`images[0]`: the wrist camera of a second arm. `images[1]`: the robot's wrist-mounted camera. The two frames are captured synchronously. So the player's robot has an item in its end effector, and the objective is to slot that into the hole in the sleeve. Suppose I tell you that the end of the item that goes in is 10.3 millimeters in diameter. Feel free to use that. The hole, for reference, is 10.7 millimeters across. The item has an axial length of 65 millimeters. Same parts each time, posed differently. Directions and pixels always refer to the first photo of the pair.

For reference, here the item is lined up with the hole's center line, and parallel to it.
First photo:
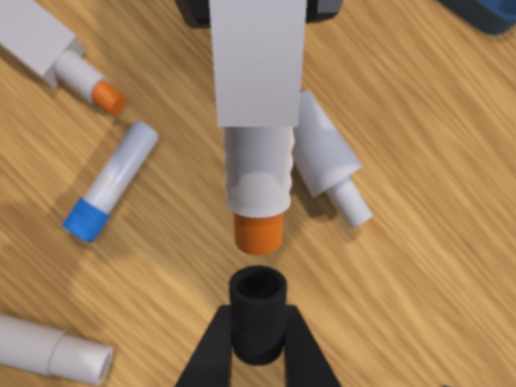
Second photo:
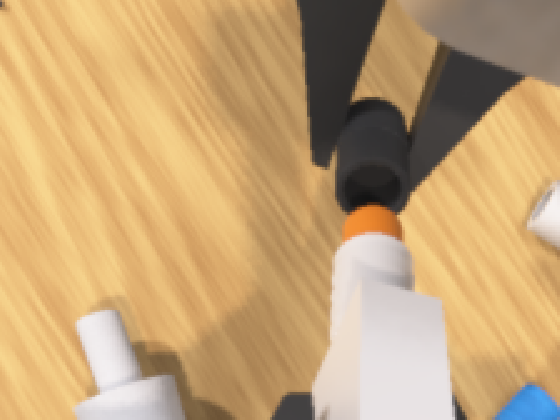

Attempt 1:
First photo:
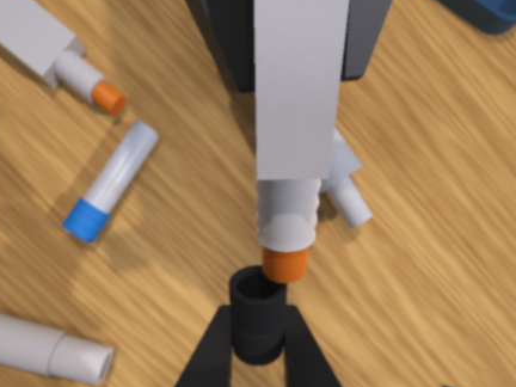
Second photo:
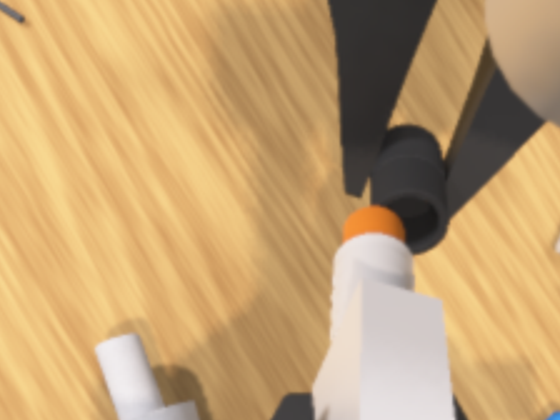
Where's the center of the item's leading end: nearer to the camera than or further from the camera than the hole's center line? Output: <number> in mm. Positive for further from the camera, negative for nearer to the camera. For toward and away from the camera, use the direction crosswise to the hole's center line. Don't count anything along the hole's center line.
1.7
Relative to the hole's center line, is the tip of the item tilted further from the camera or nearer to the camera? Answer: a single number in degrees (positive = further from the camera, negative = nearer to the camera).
0
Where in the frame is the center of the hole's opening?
(257, 282)
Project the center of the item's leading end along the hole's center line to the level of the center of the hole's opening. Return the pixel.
(283, 278)
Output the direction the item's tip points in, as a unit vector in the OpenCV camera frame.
[0.01, 0.76, 0.64]

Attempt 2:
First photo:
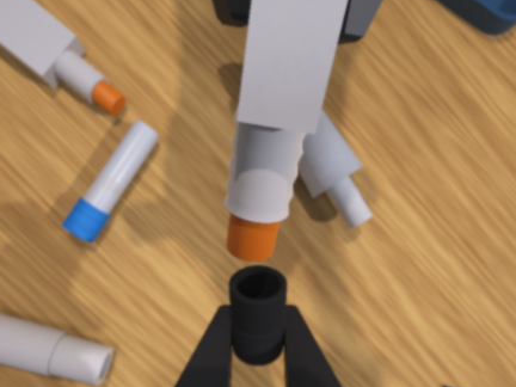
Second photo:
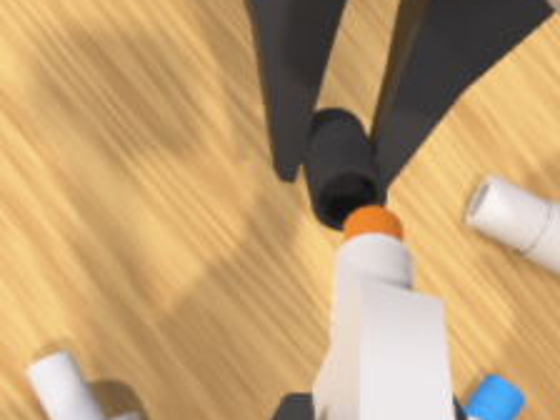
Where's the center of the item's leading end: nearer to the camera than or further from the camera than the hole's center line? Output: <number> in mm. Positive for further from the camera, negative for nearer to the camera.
-1.7
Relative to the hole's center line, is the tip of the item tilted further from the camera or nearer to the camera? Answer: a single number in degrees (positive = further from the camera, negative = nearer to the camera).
-4
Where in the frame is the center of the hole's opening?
(257, 282)
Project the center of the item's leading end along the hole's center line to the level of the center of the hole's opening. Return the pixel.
(250, 287)
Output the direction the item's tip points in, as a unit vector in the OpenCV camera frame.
[-0.16, 0.80, 0.58]

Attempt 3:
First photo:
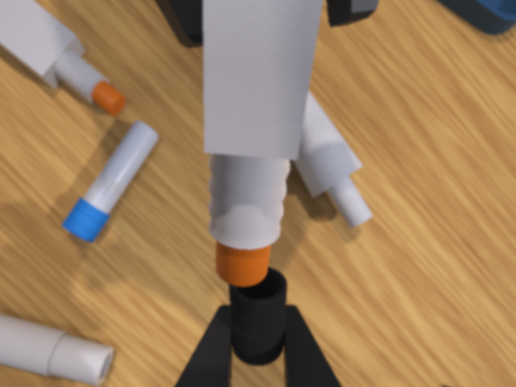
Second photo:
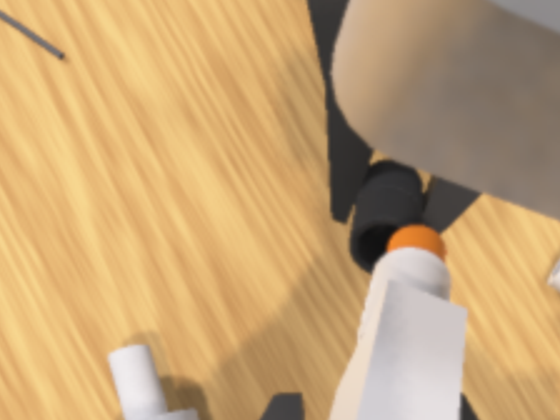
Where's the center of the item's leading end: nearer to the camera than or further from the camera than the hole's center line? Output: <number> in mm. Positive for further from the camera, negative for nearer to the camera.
-9.7
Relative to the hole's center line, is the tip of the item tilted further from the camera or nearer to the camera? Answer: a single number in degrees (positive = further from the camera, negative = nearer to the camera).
1
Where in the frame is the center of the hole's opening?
(257, 282)
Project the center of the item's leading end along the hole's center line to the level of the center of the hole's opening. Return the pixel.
(242, 311)
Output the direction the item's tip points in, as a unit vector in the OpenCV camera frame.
[-0.09, 0.75, 0.66]

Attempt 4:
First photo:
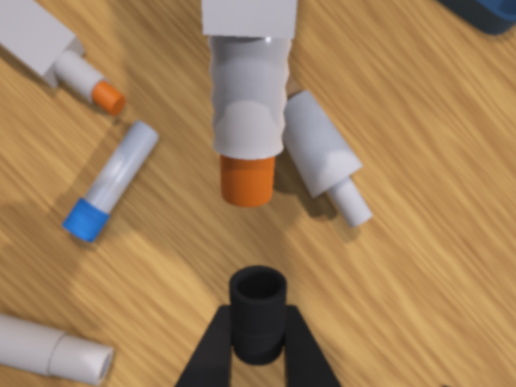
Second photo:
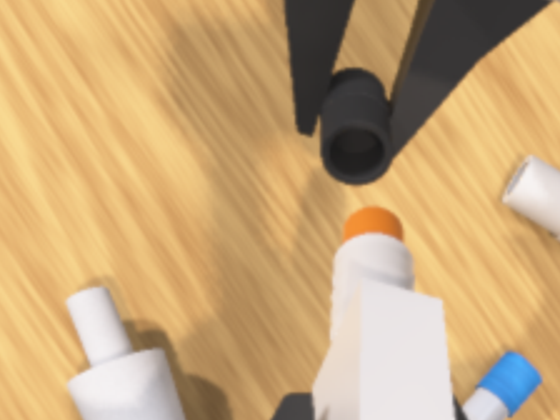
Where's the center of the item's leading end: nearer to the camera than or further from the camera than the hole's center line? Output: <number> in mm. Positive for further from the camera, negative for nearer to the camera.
0.6
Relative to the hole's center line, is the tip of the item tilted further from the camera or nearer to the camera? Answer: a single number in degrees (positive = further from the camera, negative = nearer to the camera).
-1
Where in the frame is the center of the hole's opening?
(257, 282)
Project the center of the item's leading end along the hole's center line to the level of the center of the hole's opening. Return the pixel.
(248, 280)
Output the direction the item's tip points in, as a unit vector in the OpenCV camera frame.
[-0.04, 0.78, 0.63]

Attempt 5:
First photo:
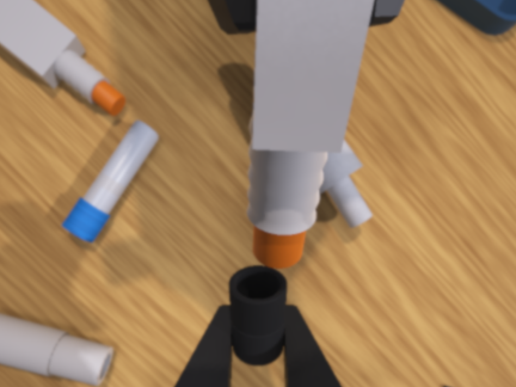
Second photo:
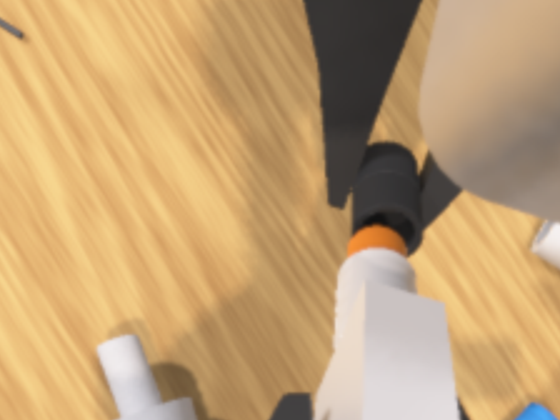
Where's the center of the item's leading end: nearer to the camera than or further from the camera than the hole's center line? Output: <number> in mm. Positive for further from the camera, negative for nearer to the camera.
-4.5
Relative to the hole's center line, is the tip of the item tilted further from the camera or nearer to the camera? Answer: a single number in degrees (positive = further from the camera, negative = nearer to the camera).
6
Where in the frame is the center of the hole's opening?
(257, 282)
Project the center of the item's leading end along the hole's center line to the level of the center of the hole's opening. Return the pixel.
(275, 295)
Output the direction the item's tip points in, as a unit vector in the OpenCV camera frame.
[-0.04, 0.69, 0.72]
